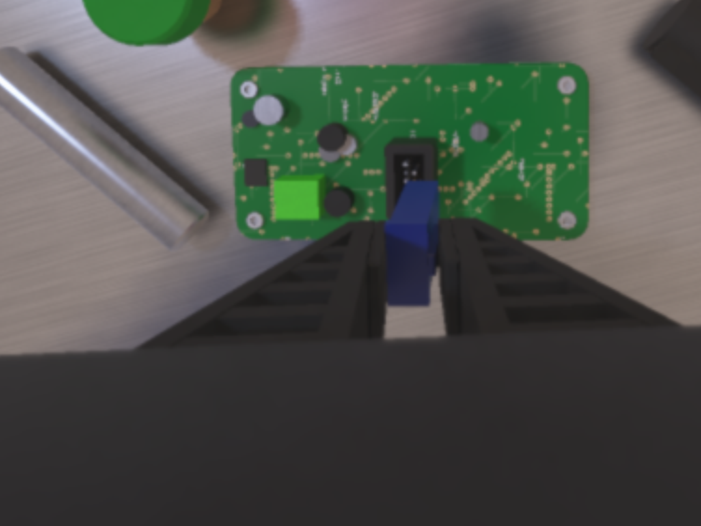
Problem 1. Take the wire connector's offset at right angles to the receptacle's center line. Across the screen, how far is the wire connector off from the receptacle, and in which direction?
5.2 mm to the right

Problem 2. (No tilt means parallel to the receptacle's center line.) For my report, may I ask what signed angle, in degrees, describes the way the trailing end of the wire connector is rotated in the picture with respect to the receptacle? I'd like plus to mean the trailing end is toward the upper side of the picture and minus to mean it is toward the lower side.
-4°

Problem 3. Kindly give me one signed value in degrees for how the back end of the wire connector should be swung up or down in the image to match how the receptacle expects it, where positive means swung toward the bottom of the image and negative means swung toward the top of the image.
-4°

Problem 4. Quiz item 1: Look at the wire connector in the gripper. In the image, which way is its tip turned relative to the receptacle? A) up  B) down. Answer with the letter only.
A

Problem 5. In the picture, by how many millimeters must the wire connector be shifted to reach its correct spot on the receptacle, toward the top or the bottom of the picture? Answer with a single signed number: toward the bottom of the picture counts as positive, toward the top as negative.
-2.1 mm

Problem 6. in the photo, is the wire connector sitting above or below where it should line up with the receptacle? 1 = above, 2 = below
2
